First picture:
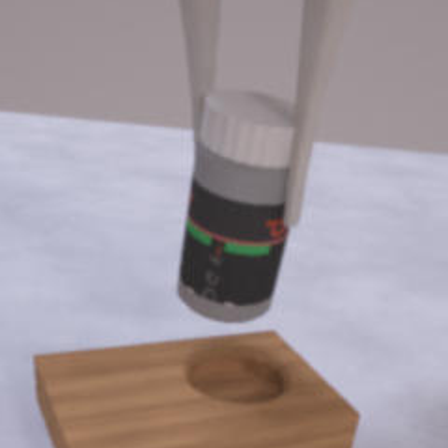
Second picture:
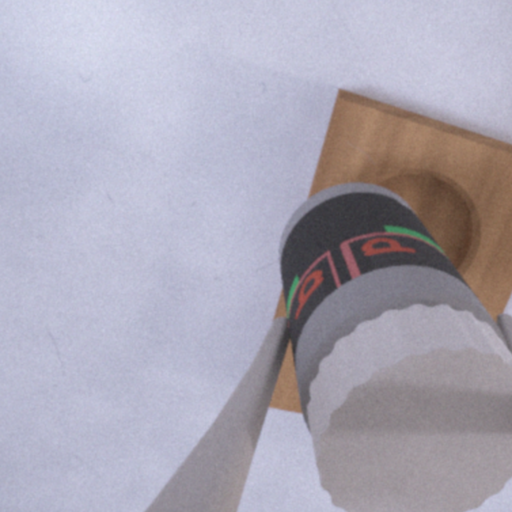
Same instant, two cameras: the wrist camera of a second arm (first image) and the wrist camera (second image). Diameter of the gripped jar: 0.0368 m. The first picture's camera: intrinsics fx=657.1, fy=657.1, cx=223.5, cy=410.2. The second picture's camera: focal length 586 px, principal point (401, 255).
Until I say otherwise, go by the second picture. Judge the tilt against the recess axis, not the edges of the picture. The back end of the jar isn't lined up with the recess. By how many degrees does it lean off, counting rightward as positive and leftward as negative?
+8°

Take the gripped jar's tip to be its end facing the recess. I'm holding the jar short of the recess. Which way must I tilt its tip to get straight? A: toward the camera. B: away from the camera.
B

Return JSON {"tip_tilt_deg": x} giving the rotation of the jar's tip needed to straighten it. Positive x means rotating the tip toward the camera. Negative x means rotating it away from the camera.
{"tip_tilt_deg": -4}

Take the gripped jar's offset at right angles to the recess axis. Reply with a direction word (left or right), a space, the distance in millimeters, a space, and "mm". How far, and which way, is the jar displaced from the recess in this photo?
left 16.8 mm

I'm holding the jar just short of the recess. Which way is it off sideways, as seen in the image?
Left.

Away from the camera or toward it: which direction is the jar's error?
Toward the camera.

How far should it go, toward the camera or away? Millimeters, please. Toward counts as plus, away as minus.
-9.7 mm
